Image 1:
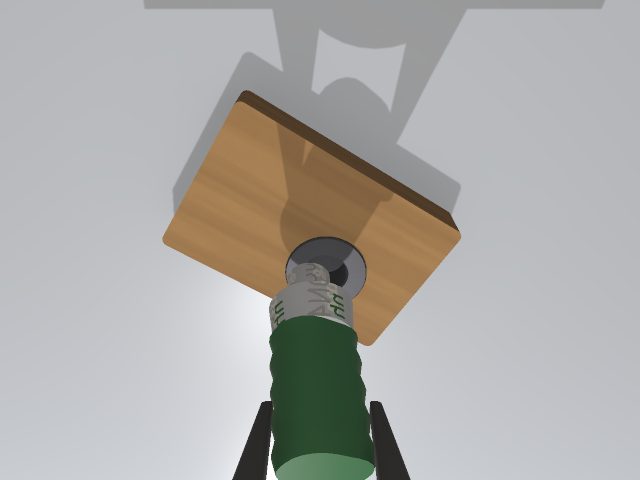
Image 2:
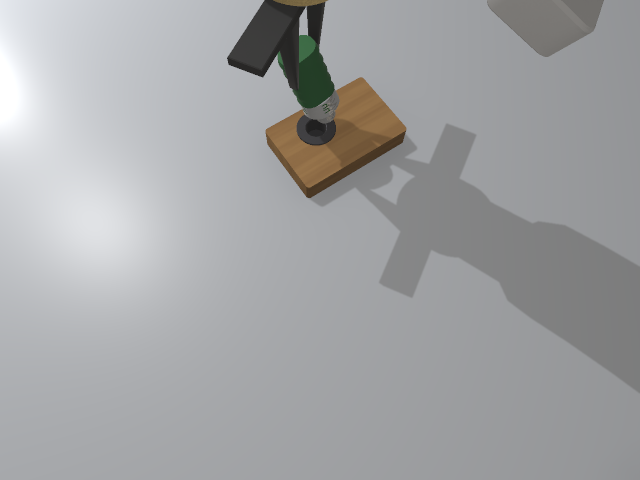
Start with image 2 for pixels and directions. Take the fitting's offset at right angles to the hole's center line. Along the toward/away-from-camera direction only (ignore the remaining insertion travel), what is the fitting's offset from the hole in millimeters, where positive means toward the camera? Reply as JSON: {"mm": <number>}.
{"mm": -3.7}
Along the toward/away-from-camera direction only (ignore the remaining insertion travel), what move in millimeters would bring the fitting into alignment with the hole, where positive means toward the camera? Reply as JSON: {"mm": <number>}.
{"mm": 3.7}
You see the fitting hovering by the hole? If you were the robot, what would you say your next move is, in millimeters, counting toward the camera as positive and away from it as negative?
+3.7 mm
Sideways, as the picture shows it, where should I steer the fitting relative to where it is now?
Further left
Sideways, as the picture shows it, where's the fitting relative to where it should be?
Too far right
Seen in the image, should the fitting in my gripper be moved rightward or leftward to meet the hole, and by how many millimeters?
Leftward, 7.5 mm
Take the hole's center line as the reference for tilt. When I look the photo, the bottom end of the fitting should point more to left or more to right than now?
left
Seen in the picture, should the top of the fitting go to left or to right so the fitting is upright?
right
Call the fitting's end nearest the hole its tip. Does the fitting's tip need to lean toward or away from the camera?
It needs to lean away from the camera.
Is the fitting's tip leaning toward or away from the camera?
It's leaning toward the camera.
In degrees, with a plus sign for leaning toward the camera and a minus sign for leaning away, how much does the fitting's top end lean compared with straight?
-2.3°
